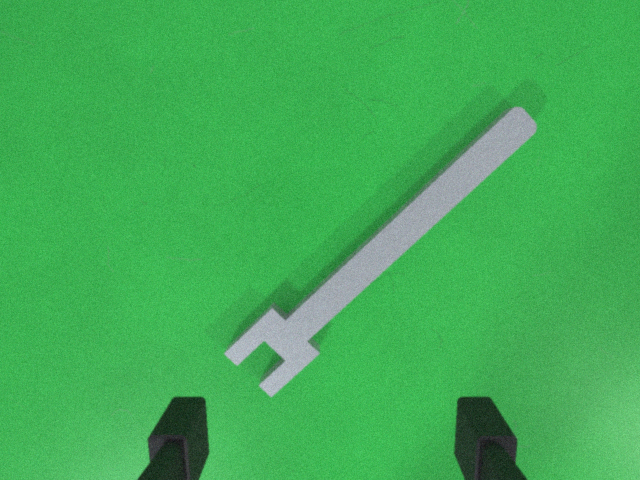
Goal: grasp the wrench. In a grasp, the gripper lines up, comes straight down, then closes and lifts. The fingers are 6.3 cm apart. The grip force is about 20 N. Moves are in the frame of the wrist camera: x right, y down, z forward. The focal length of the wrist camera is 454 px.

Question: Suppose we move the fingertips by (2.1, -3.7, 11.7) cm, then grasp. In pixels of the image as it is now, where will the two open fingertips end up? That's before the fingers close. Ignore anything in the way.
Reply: (305, 261) and (428, 260)

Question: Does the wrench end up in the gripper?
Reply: Yes.
